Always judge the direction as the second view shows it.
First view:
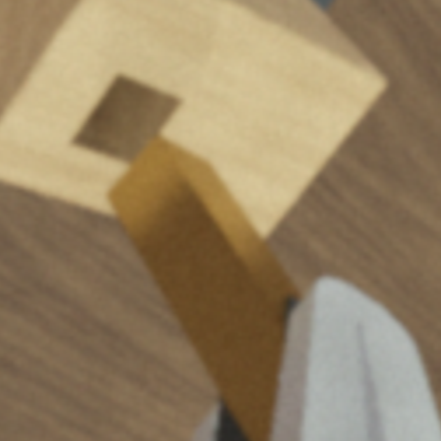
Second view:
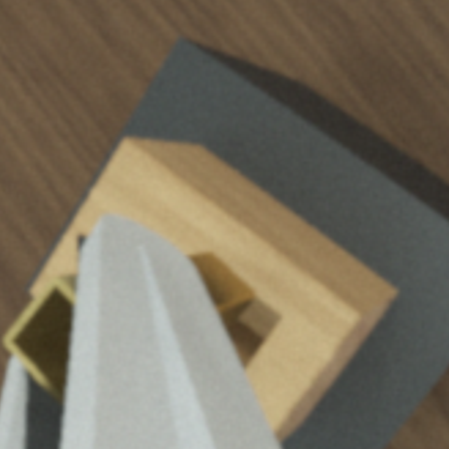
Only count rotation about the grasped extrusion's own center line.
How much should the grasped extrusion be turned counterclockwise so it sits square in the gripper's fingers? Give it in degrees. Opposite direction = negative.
5.8
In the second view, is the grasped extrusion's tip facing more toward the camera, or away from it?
away
